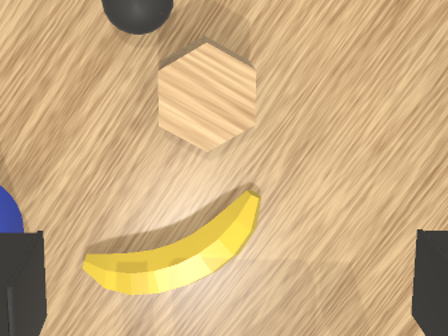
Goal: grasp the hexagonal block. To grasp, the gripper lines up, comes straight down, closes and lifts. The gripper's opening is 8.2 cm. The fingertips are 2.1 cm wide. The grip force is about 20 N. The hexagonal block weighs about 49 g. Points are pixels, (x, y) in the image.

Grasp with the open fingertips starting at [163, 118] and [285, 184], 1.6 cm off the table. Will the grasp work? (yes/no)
no
